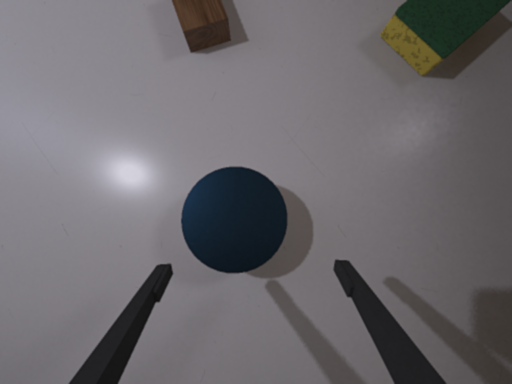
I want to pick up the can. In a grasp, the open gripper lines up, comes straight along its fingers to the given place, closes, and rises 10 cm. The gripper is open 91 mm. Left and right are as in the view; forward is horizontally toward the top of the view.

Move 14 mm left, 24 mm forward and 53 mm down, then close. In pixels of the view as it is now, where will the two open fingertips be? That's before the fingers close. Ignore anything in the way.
[181, 223] and [290, 221]

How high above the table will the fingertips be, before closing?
27 mm

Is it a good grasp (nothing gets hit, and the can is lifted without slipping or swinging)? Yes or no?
Yes

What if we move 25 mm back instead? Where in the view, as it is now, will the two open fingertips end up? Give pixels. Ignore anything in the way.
[170, 316] and [336, 311]

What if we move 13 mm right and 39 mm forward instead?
[198, 199] and [351, 196]

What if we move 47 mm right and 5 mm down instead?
[256, 266] and [409, 262]
